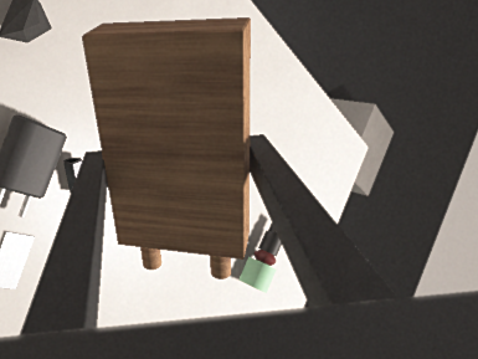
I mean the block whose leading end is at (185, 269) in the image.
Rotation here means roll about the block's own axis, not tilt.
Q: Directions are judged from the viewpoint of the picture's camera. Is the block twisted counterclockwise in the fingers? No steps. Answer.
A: no

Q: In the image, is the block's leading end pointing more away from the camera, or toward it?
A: away
